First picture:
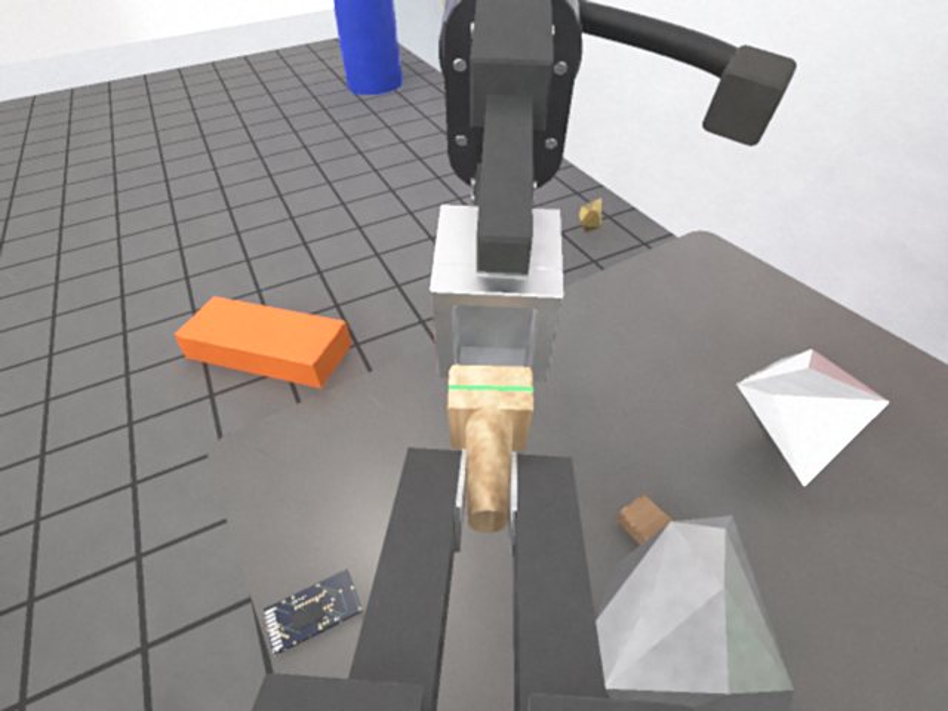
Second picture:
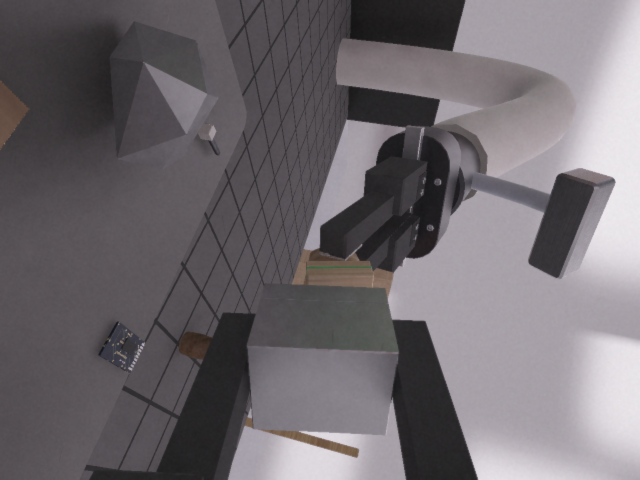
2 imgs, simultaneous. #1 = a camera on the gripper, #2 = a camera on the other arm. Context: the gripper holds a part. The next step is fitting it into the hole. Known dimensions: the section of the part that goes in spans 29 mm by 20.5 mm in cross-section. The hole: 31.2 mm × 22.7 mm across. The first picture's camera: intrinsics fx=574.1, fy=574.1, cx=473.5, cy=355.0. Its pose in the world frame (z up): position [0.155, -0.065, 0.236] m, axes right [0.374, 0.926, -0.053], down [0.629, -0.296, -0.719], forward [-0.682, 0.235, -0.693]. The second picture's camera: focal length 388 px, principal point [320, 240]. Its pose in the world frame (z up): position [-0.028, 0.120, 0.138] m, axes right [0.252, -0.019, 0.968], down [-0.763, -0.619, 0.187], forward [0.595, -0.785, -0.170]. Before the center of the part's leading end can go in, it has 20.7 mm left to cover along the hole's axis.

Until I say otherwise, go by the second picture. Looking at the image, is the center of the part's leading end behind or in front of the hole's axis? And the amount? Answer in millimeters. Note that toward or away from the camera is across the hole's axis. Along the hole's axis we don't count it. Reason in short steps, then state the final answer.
The second picture: leading end at [339, 295], hole at [323, 323]
The first picture: leading end at [489, 390], hole at [494, 341]
Let g be the gap along the axis, d the offset away from the second picture's camera, and s the offset to the right in the second picture
s ≈ 6.6 mm
In the second picture it looks 12.5 mm out along the axis: 0.62 g - 0.78 d + 0.03 s = 12.5
In the first picture it looks -0.5 mm across the axis (right is positive): -1.0 d + 0.04 s = -0.5
Solving: g = 20.8 mm, d = 0.8 mm
Answer: Behind, 0.8 mm
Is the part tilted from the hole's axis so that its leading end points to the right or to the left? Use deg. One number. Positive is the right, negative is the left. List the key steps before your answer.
Leading end at [339, 295]
30 mm back along its center line: [333, 259]
If it were straight, that would be at [338, 261]
The difference has a component of 5.4 px to the left
At about 1.98 px/mm, that's 5.4 / 1.98 = 2.7 mm
Its rear end leans asin(2.7 / 30) = 5° that way, so its leading end points to the right
Answer: 5
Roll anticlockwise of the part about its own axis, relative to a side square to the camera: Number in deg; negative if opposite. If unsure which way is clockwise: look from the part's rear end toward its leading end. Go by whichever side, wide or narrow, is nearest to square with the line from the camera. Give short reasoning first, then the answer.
Across its leading end, its midline runs from [308, 295] to [370, 294]
Square to the camera, that would run from [308, 300] to [370, 289]
So it's rolled about 11° anticlockwise
Answer: 11
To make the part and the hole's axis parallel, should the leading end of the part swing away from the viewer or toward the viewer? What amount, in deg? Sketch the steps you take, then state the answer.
Leading end at [339, 295]
30 mm back along its center line: [333, 259]
If it were straight, that would be at [338, 261]
The difference has a component of 1.6 px toward the viewer
At about 1.73 px/mm, that's 1.6 / 1.73 = 0.9 mm
Its rear end leans asin(0.9 / 30) = 2° that way, so its leading end points away from the viewer
Answer: Toward, 2°
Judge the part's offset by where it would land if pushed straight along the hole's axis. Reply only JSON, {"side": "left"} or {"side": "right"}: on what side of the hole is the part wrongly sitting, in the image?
{"side": "right"}
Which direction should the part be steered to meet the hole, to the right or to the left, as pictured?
It should be steered to the left.
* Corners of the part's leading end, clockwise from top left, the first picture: [451, 365], [530, 367], [522, 411], [455, 409]
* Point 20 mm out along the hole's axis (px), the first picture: [491, 399]
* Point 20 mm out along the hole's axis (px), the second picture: [324, 294]
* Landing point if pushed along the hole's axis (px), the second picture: [340, 325]
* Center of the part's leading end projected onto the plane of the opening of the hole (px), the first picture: [492, 328]
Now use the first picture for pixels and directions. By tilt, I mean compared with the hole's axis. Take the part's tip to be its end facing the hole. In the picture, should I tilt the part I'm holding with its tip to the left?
No
